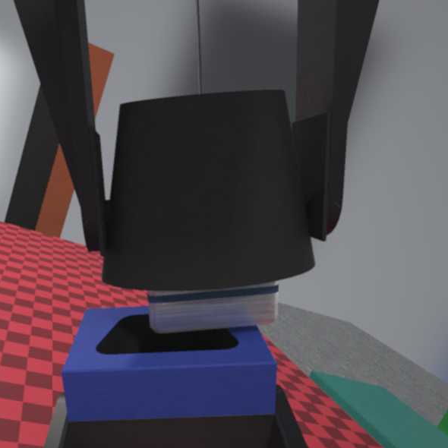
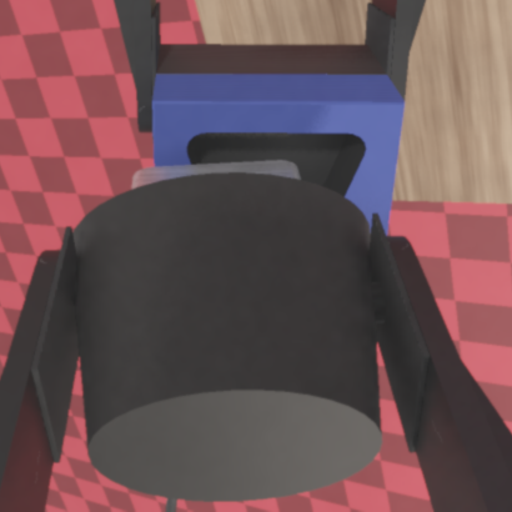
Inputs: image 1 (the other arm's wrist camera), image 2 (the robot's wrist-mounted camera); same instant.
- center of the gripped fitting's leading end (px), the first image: (208, 314)
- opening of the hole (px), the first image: (165, 330)
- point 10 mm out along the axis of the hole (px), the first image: (164, 296)
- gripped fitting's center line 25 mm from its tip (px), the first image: (205, 223)
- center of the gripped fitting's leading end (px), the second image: (216, 202)
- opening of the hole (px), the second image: (274, 181)
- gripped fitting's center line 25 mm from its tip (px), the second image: (222, 288)
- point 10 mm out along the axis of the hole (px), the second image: (279, 210)
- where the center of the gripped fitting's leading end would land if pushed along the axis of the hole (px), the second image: (216, 194)
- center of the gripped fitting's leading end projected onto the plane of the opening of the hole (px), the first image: (208, 323)
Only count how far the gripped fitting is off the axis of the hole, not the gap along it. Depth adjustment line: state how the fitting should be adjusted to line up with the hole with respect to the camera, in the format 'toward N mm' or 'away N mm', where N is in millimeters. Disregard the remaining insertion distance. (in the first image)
toward 3.8 mm
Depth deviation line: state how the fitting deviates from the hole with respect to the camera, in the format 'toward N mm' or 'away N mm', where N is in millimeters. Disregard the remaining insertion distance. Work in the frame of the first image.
away 3.8 mm
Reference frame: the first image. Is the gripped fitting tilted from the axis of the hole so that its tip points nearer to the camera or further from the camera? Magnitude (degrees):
1° nearer
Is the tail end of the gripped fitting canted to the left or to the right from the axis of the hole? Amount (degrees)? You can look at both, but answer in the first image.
1° left
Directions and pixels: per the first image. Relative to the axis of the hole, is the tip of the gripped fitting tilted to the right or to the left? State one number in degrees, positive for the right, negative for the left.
1
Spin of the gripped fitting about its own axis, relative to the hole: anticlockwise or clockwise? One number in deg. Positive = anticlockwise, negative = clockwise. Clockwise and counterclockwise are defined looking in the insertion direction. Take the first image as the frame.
3
